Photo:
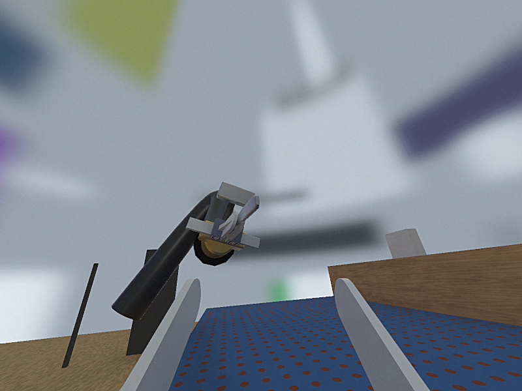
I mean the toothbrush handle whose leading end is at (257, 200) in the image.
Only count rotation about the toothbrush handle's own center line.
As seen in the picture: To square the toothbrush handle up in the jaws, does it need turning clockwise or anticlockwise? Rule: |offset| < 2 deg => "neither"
clockwise

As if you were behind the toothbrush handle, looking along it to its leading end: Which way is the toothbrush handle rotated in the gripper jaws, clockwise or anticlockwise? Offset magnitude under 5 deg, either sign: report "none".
clockwise

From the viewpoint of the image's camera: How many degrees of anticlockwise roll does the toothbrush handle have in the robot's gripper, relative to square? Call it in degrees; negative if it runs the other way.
+15

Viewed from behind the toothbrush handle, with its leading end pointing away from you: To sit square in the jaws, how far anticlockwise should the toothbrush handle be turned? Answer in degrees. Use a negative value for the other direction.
+15
